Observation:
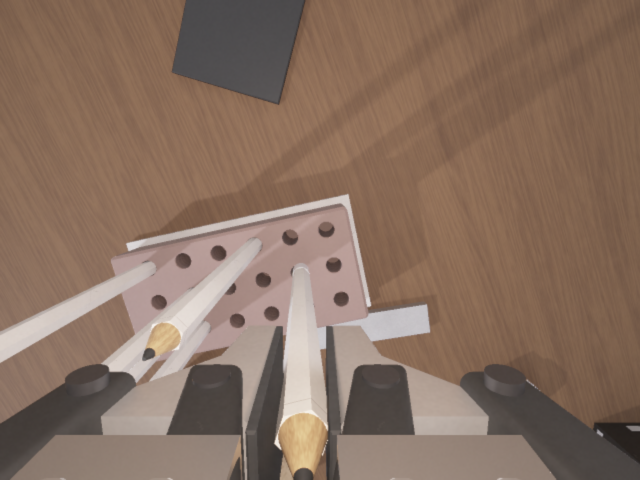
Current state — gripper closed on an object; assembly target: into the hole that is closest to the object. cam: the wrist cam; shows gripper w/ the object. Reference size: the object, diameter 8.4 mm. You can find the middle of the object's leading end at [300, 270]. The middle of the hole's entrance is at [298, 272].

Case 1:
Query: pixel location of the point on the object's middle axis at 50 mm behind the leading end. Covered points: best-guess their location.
[301, 293]

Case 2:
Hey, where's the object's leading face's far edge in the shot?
[299, 276]

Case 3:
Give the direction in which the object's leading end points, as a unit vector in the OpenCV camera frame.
[-0.06, -0.09, 0.99]

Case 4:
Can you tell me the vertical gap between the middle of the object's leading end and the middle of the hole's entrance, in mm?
9 mm

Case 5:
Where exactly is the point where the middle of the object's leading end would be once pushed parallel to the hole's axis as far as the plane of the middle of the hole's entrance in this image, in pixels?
[301, 266]

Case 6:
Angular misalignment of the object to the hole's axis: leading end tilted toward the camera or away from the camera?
away

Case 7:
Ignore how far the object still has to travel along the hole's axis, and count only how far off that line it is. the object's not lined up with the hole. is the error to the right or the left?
to the right

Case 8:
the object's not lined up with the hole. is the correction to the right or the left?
to the left

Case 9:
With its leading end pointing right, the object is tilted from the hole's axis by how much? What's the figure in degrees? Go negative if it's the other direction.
-2

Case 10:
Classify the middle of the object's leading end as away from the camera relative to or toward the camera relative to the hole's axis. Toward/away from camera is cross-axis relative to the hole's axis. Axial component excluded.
toward

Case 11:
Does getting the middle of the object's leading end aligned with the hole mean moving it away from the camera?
yes
